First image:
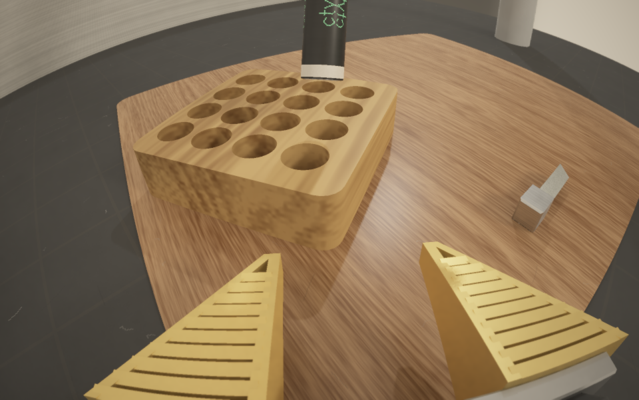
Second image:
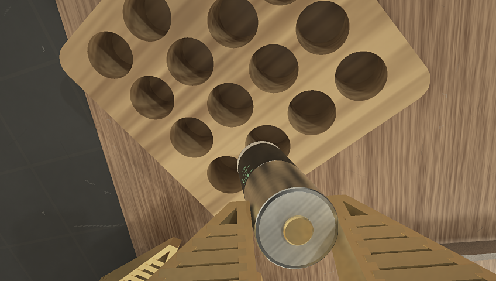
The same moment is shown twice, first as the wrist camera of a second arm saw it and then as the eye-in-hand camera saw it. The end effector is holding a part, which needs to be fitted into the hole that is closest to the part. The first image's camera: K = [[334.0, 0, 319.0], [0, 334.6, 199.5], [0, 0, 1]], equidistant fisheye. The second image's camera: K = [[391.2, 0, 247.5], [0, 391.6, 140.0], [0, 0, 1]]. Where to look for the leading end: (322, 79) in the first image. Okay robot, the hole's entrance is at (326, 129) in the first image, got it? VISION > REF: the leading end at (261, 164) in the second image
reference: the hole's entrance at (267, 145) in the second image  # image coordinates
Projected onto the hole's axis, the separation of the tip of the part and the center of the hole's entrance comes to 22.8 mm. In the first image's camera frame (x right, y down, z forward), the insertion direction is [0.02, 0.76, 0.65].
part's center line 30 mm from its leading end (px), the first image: (325, 12)
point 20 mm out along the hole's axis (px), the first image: (326, 88)
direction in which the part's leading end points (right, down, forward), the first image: [-0.05, 0.94, 0.34]
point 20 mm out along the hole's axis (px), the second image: (262, 168)
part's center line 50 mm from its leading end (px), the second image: (284, 206)
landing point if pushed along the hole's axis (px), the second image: (266, 139)
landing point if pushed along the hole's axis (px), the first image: (322, 126)
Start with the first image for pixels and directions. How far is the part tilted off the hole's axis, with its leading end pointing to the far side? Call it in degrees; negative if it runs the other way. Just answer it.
-21
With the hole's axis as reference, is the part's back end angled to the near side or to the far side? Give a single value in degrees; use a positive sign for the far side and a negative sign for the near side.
21
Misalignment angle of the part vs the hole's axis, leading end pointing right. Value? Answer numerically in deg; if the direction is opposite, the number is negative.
-4
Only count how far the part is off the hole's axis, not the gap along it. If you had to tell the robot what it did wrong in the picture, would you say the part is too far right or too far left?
I'd say it's too far left.
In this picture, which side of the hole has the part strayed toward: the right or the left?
It has strayed toward the left.
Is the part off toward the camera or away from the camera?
away from the camera
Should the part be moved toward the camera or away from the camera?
toward the camera
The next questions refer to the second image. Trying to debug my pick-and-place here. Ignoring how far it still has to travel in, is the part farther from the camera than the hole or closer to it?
Closer
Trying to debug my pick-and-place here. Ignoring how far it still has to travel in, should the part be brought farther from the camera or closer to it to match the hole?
Farther
